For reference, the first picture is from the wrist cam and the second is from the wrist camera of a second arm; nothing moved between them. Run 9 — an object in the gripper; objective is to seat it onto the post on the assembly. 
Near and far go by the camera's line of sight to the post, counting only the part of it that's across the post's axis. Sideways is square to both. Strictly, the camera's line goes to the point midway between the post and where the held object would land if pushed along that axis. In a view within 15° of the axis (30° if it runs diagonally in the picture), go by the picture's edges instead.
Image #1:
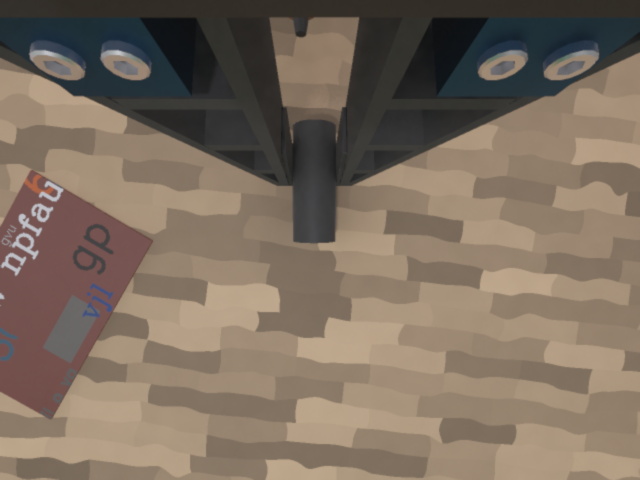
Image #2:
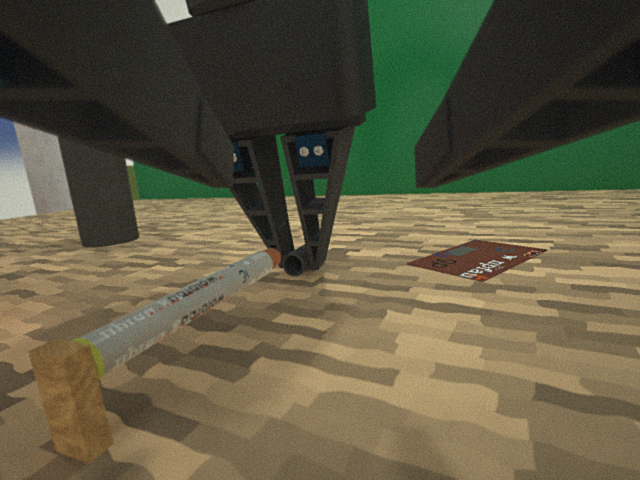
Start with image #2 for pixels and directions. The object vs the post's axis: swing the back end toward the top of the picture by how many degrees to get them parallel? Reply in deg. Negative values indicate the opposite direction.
0

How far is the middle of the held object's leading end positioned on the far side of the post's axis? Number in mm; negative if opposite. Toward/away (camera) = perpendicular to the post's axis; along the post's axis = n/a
10.4

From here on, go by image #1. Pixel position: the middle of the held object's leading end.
(314,125)

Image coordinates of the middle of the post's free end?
(300,34)

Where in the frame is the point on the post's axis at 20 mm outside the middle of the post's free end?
(301,101)

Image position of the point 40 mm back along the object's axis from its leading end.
(314,237)

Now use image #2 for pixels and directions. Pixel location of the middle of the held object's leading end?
(293,265)

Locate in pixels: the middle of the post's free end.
(278,253)

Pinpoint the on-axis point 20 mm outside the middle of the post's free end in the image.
(294,245)

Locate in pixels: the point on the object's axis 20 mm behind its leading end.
(305,256)

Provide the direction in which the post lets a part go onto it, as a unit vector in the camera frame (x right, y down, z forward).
[-0.36, 0.23, -0.90]

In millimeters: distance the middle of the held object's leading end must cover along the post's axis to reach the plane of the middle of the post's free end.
23.7 mm

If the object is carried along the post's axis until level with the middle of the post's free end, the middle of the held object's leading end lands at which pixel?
(274,277)

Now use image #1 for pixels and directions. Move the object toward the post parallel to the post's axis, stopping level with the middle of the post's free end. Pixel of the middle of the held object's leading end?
(314,57)
